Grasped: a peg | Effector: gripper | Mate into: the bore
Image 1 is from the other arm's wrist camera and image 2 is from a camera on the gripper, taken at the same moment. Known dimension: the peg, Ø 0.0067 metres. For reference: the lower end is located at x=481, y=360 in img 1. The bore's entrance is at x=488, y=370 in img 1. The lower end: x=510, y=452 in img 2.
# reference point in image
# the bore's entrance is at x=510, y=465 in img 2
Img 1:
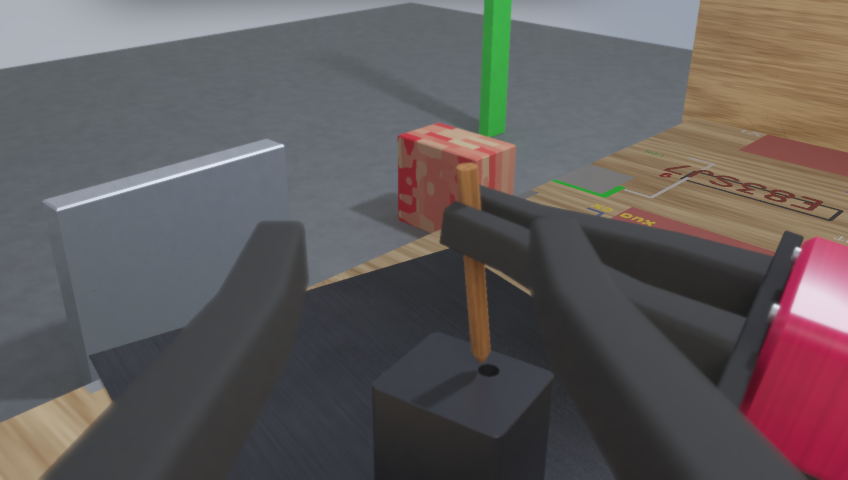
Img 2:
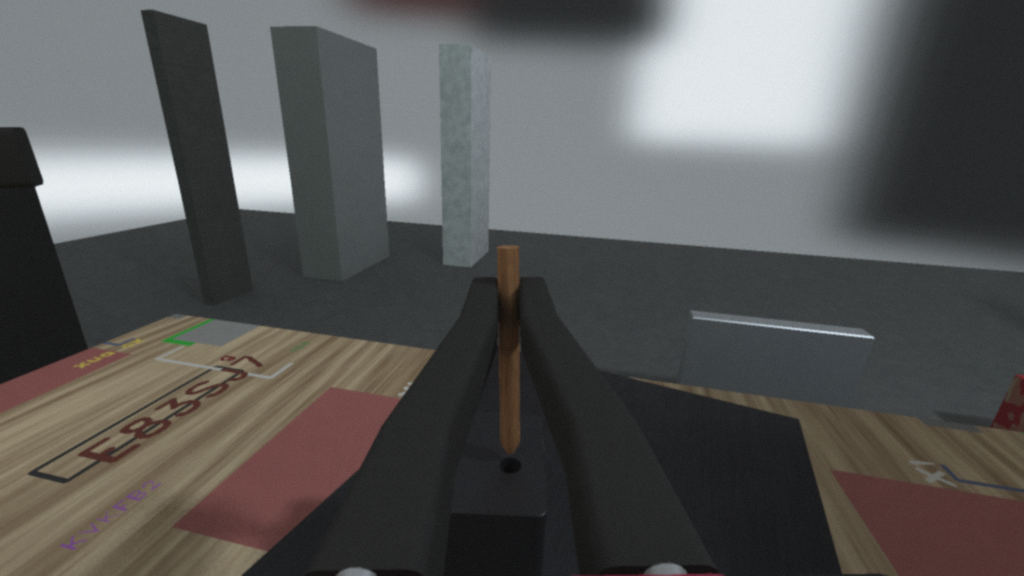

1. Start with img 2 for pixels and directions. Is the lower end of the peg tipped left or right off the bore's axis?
Right
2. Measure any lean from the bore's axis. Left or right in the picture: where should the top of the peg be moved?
Right
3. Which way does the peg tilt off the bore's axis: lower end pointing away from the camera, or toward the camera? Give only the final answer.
Toward
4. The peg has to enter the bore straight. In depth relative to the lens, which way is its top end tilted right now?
Away from the lens
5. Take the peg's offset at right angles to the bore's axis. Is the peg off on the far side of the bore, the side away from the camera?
Yes
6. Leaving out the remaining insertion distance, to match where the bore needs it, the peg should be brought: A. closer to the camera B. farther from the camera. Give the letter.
A
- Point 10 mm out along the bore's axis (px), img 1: x=489, y=346
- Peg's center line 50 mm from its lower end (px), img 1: x=471, y=229
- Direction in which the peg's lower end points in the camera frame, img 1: [0.09, 0.90, 0.42]
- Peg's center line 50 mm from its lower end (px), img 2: x=508, y=313
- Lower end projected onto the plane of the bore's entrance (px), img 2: x=509, y=459
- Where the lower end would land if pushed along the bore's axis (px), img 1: x=481, y=368
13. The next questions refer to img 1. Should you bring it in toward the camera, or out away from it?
In toward the camera
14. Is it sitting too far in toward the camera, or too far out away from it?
Too far out away from it
